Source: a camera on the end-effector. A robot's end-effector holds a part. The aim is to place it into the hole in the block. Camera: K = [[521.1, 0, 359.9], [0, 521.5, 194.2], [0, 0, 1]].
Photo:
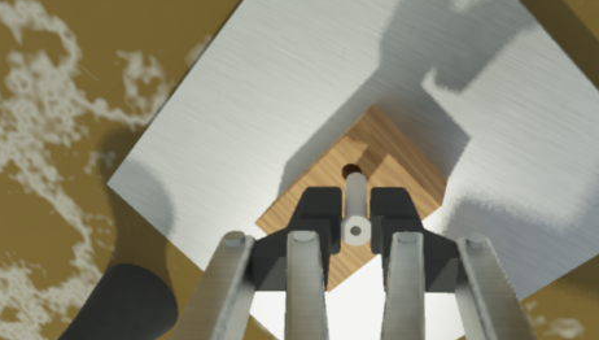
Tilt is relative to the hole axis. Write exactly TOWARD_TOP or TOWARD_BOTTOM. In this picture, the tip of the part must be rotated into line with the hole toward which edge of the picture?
TOWARD_TOP
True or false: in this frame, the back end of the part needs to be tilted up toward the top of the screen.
False
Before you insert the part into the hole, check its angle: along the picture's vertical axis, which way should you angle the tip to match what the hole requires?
Up
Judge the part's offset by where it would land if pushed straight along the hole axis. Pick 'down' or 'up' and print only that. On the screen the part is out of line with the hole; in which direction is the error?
down
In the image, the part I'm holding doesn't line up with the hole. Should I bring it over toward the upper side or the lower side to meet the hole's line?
upper
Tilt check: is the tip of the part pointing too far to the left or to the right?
left
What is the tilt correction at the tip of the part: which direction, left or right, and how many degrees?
Right, 14.0°
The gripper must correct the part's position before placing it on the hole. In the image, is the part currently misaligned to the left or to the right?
To the right
